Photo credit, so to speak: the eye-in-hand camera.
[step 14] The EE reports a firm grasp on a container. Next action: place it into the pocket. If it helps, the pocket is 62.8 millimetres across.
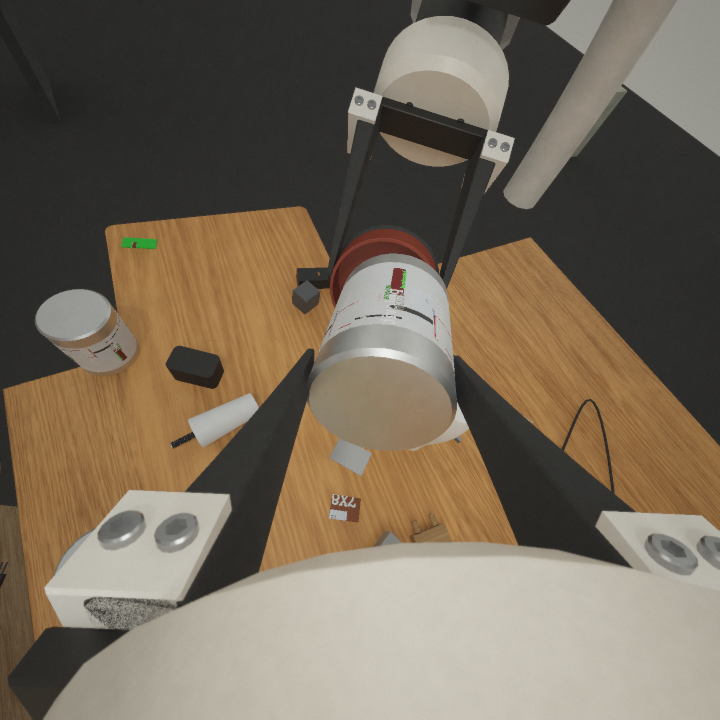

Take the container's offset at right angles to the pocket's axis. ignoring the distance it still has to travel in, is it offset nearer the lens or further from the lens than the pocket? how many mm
nearer the lens, 2.4 mm
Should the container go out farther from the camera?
Yes
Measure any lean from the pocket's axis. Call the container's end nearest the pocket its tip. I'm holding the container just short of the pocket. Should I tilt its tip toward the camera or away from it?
Away from the camera.
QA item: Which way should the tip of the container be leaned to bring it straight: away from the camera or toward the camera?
The tip should be leaned 5.3° away from the camera.
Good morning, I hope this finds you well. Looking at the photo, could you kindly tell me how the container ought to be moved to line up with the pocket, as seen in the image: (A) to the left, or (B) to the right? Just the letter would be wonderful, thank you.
A
